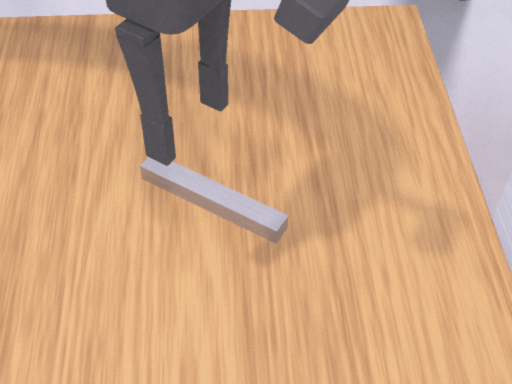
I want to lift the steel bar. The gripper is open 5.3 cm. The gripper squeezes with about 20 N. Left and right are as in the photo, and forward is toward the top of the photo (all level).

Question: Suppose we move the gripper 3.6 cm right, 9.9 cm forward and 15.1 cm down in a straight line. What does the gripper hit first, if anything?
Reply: Nothing
